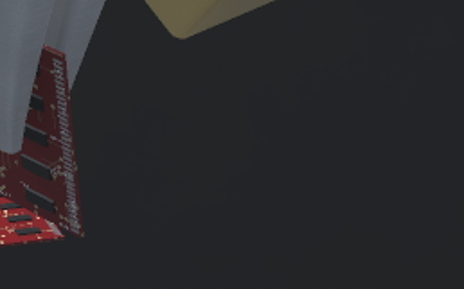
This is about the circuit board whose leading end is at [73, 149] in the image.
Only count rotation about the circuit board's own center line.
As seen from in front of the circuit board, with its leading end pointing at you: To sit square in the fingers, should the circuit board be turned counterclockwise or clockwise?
Clockwise
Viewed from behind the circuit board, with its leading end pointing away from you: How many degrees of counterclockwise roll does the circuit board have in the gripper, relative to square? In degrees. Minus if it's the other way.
-14
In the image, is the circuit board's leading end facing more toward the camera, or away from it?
Toward
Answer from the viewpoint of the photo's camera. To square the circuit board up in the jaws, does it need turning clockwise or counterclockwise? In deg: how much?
Clockwise, 14°
